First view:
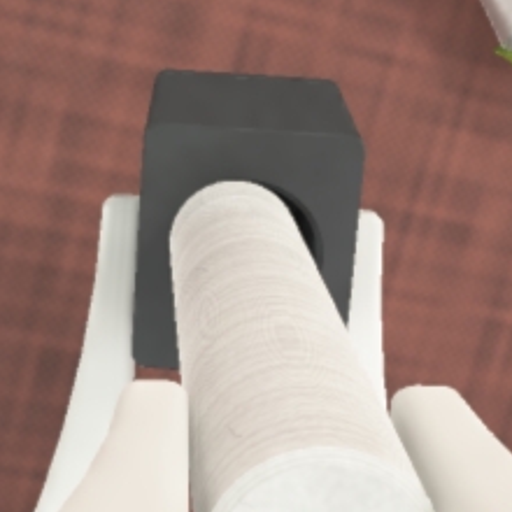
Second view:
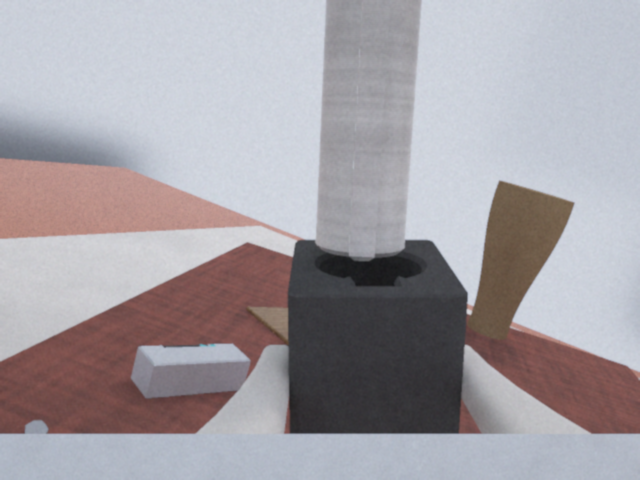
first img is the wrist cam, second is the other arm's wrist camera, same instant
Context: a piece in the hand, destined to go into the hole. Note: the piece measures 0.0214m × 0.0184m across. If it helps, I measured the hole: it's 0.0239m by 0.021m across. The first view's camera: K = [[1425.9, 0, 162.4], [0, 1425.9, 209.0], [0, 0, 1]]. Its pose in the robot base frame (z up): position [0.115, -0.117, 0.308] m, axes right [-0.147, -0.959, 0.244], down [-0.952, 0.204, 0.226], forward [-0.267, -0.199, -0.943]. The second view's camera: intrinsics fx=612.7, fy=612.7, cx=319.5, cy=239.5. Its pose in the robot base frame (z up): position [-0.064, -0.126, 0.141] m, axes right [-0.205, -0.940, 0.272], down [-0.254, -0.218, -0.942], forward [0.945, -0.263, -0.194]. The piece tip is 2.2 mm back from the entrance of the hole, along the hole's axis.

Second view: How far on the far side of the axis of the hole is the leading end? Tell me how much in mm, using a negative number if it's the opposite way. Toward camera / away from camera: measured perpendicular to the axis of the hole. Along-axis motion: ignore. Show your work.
The second view: leading end at x=359, y=248, hole at x=370, y=262
The first view: leading end at x=233, y=241, hole at x=245, y=255
Let g be the gap along the axis, d the offset away from the second view's camera, and s the offset to the right in the second view
s ≈ -2.3 mm
In the second view it looks 2.8 mm out along the axis: 0.96 g + 0.29 d = 2.8
In the first view it looks -2.1 mm out along the axis: 0.31 g - 0.93 d + 0.21 s = -2.1
Solving: g = 2.2 mm, d = 2.5 mm
=> 2.5

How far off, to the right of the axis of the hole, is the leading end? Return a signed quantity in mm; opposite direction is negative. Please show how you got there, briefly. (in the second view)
Leading end at x=359, y=248, hole at x=370, y=262
Gap along the axis ≈ 2.2 mm
Pushed straight in, it lands at x=359, y=259
Its miss has a component of 11.2 px to the left
Scale that way ≈ 4.86 px/mm
Offset = 11.2 / 4.86 = 2.3 mm
=> -2.3

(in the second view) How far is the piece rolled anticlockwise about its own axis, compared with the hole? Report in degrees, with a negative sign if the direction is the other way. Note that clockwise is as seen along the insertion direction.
-2

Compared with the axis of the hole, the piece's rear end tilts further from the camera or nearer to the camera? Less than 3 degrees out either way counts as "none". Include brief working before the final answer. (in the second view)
If it were straight, the piece would be seen about 74° from end-on
It's seen about 78° from end-on
Its rear end leans 78 - 74 = 4° further from the camera, so its leading end points nearer to the camera
=> Further

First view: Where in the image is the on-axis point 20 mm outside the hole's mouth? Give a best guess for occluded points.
x=249, y=300

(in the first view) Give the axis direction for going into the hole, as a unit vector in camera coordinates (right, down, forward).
[0.03, -0.27, 0.96]

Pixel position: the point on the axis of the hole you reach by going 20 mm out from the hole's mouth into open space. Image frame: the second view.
x=372, y=165

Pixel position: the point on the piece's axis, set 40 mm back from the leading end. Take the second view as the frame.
x=370, y=48

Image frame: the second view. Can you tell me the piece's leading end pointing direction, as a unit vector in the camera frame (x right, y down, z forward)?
[-0.04, 0.98, 0.19]

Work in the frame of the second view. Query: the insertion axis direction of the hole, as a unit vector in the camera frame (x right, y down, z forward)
[0.00, 0.97, 0.26]

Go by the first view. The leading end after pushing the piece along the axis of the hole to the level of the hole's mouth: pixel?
x=232, y=237
